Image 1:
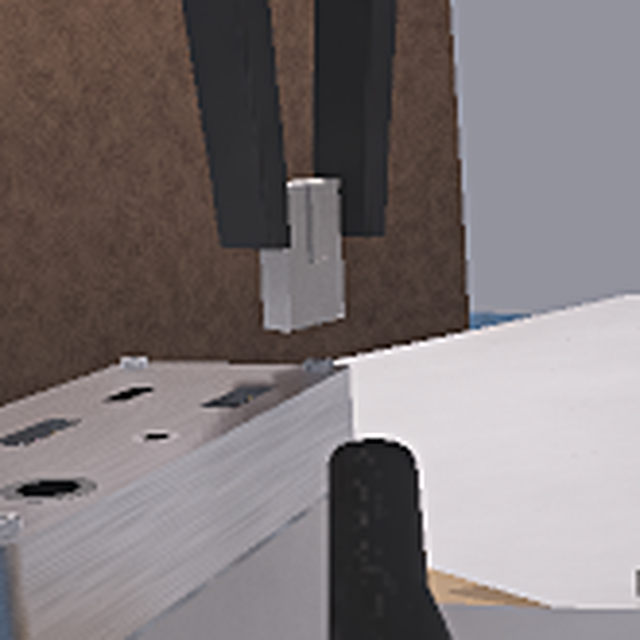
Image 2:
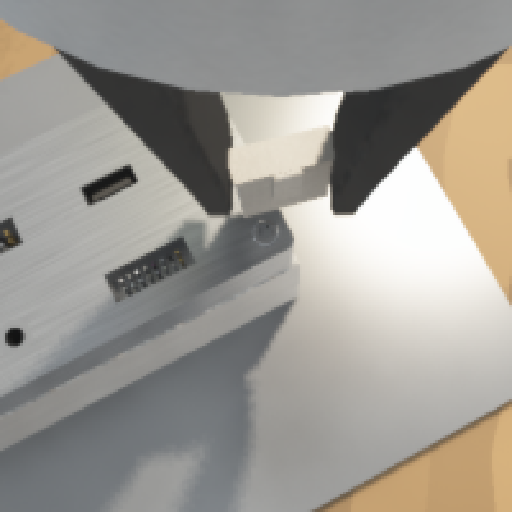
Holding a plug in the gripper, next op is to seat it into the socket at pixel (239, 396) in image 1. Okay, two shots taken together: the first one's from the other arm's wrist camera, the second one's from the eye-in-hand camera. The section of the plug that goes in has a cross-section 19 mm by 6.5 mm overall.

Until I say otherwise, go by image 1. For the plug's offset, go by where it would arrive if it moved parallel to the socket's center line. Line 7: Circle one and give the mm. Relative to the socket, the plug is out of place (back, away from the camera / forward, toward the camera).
Back, away from the camera, 30.5 mm
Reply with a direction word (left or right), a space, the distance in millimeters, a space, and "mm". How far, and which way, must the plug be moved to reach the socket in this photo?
left 13.4 mm
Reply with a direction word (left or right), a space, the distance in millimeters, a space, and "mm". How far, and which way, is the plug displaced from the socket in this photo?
right 13.4 mm
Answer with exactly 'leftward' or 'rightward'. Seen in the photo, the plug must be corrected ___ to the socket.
leftward
